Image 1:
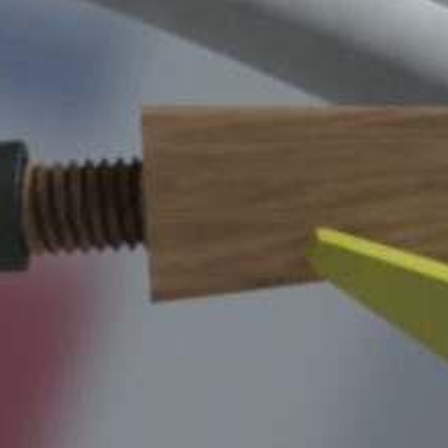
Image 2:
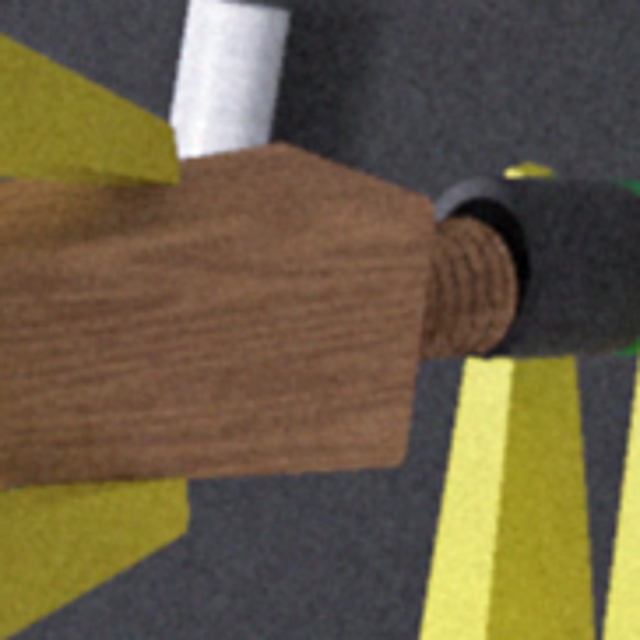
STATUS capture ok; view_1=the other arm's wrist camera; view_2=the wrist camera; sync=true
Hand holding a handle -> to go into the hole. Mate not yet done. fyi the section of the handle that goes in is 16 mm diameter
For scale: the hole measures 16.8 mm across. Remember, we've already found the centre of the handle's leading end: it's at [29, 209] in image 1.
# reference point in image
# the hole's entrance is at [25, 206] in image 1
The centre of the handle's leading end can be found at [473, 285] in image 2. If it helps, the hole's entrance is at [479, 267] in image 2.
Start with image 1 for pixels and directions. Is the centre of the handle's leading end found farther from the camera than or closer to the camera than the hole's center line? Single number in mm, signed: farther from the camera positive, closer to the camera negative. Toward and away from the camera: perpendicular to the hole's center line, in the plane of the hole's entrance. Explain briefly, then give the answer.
Image 1: leading end at [29, 209], hole at [25, 206]
Image 2: leading end at [473, 285], hole at [479, 267]
Let g be the gap along the axis, d the offset away from image 1's camera, and s the offset downward in image 1
s ≈ 0.5 mm
In image 1 it looks 0.6 mm out along the axis: 0.99 g + 0.11 d = 0.6
In image 2 it looks 2.1 mm across the axis (down is positive): -0.96 d + 0.29 s = 2.1
Solving: g = 0.8 mm, d = -2.0 mm
Answer: -2.0

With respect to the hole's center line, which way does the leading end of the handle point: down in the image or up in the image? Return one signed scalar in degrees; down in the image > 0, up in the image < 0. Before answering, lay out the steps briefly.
Leading end at [29, 209]
50 mm back along its center line: [336, 191]
If it were straight, that would be at [333, 202]
The difference has a component of 10.9 px up in the image
At about 6.21 px/mm, that's 10.9 / 6.21 = 1.8 mm
Its rear end leans asin(1.8 / 50) = 2° that way, so its leading end points down in the image
Answer: 2

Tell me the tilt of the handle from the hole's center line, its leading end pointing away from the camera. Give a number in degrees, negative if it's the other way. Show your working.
If it were straight, the handle would be seen about 84° from end-on
It's seen about 79° from end-on
Its rear end leans 84 - 79 = 5° closer to the camera, so its leading end points farther from the camera
Answer: 5
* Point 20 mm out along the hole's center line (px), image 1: [146, 204]
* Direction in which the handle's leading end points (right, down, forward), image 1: [-0.97, 0.07, 0.23]
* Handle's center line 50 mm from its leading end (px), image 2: [101, 322]
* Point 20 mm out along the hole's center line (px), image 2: [349, 267]
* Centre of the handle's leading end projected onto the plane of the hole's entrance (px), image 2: [478, 285]
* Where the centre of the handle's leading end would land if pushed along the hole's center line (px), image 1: [24, 209]
